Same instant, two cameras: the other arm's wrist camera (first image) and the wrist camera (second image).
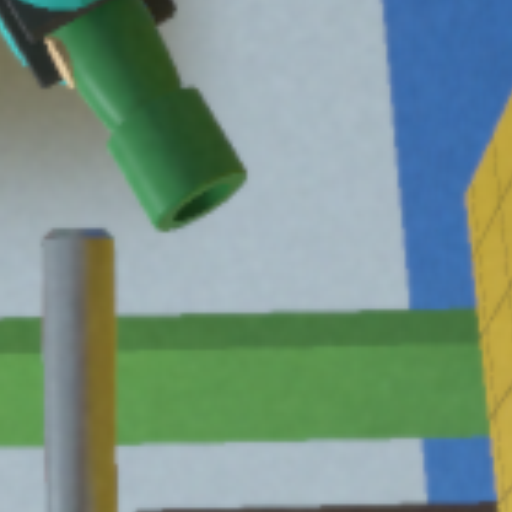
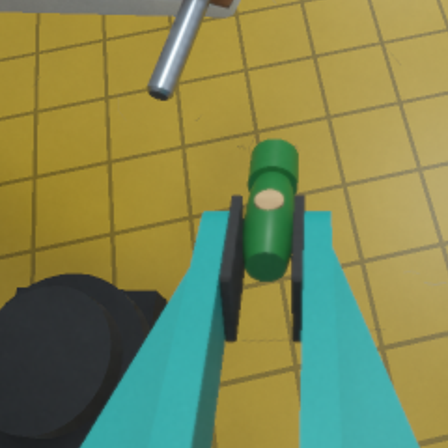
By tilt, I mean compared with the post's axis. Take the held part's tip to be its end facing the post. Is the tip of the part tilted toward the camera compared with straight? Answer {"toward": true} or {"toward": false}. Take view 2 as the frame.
{"toward": false}
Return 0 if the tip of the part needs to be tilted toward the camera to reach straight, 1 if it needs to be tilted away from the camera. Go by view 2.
0
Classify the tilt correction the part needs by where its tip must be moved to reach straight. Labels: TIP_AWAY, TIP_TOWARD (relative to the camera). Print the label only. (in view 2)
TIP_TOWARD
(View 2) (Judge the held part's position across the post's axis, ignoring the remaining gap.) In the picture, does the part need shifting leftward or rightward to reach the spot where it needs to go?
It needs shifting leftward.
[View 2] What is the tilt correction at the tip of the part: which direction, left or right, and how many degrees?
Right, 4°
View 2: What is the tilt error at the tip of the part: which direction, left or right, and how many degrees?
Left, 4°
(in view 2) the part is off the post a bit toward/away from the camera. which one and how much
away, 3.5 mm
